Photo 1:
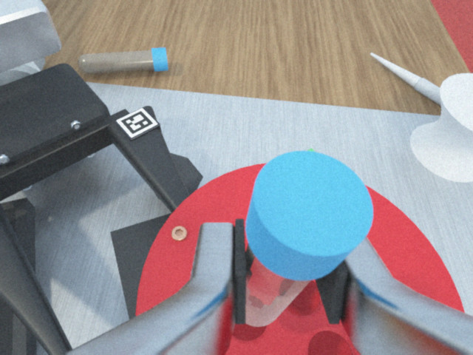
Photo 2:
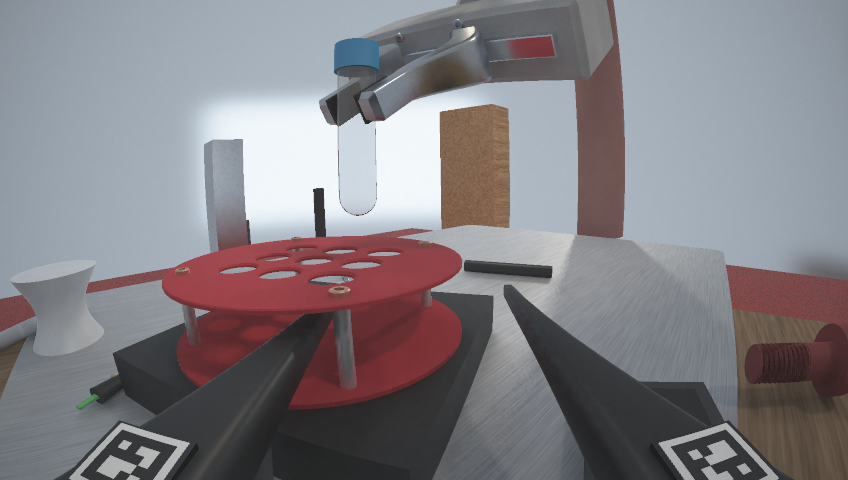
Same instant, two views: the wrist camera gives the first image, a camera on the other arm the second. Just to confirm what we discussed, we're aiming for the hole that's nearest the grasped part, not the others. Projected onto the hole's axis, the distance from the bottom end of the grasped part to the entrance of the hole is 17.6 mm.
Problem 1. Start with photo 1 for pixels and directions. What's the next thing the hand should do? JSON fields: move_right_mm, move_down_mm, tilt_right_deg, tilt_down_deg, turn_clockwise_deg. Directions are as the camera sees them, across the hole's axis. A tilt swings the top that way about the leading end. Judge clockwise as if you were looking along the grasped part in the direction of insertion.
{"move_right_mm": -0.5, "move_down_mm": -0.5, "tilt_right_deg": 0, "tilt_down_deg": 0, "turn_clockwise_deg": 0}

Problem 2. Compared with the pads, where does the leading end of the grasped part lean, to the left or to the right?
left
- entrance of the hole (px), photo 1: (246, 316)
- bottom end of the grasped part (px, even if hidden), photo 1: (254, 305)
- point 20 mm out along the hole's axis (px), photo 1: (253, 301)
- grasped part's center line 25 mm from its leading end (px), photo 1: (268, 280)
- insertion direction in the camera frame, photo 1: [-0.08, 0.56, 0.82]
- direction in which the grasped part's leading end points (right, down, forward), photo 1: [-0.08, 0.56, 0.83]
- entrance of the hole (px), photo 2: (360, 262)
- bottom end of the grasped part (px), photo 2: (358, 215)
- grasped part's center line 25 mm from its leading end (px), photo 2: (356, 146)
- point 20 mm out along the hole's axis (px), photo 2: (358, 208)
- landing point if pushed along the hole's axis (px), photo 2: (360, 262)
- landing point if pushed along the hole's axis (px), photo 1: (248, 317)

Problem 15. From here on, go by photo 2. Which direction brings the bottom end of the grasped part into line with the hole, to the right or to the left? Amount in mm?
0 mm

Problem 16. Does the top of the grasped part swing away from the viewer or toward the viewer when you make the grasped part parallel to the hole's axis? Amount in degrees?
0°
